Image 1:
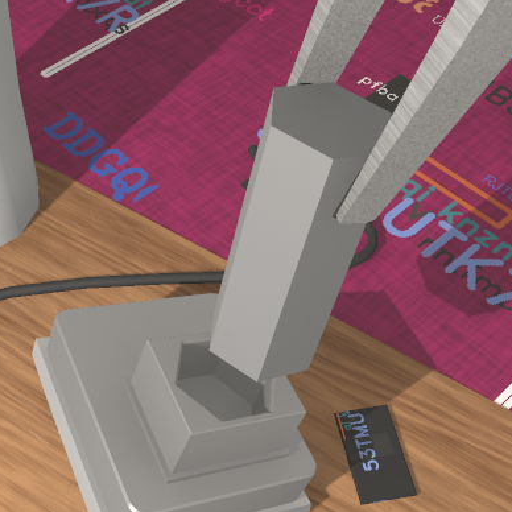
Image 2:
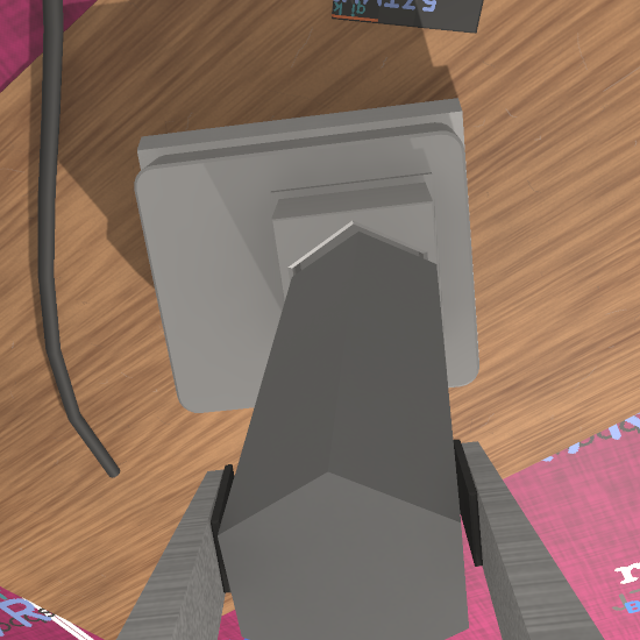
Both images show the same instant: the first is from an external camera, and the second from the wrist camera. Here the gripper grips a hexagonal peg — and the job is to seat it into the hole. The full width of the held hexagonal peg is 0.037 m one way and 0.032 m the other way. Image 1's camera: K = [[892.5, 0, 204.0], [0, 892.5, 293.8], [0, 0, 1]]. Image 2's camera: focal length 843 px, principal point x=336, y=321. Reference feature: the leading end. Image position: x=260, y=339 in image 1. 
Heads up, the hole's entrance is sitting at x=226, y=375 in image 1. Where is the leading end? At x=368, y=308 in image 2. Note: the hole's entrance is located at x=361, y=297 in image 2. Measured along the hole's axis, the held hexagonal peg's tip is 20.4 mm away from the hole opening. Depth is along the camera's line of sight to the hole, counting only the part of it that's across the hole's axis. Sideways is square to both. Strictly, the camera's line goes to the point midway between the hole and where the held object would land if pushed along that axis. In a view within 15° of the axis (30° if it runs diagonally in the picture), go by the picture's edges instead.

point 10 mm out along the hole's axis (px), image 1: x=236, y=357
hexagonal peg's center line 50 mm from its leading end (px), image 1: x=298, y=221
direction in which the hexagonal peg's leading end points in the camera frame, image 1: [-0.18, 0.71, 0.69]
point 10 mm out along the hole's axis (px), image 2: x=362, y=311
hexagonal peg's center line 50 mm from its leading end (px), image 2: x=357, y=435
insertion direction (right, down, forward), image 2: [0.02, -0.35, 0.94]
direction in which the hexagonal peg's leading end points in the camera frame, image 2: [0.07, -0.45, 0.89]
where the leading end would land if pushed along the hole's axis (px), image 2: x=366, y=280
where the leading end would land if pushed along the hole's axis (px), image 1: x=240, y=377

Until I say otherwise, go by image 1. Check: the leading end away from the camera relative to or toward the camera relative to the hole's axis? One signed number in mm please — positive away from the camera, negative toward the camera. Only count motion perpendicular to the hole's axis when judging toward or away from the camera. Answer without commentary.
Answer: 1.9

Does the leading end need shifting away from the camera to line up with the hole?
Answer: no

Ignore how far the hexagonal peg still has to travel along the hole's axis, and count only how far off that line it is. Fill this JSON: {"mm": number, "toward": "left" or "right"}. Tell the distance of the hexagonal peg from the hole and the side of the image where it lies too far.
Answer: {"mm": 4.3, "toward": "right"}

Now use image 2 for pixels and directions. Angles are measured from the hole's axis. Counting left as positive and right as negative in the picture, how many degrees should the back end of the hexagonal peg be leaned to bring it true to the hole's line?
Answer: -3°

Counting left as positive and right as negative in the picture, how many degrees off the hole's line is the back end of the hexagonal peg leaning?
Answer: 3°
